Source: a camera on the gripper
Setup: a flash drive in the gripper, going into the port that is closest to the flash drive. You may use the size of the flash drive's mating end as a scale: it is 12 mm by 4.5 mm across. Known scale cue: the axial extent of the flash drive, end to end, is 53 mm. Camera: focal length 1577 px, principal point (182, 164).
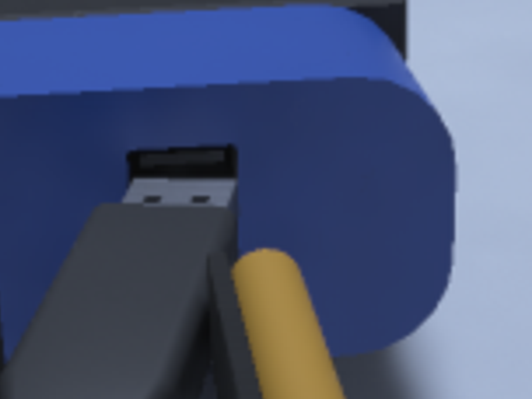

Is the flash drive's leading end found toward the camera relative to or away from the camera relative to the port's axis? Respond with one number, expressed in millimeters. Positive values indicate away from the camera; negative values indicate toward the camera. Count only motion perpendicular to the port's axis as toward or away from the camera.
+1.9
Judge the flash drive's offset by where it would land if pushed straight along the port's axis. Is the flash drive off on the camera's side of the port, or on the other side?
the other side
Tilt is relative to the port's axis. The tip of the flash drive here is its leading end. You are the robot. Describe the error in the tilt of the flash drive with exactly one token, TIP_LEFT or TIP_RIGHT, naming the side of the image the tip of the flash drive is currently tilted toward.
TIP_RIGHT
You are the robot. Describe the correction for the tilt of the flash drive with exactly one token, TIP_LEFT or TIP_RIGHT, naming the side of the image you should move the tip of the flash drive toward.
TIP_LEFT
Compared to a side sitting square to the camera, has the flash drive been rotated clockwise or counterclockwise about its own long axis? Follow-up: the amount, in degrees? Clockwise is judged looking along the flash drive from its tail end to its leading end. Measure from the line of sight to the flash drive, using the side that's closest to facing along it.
counterclockwise, 25°
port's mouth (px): (182, 168)
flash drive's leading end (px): (186, 197)
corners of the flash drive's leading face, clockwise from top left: (133, 177), (238, 179), (239, 216), (135, 213)
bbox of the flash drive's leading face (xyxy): [133, 177, 239, 216]
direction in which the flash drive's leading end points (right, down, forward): [0.18, -0.39, 0.90]
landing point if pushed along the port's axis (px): (183, 183)
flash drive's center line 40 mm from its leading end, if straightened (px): (220, 370)
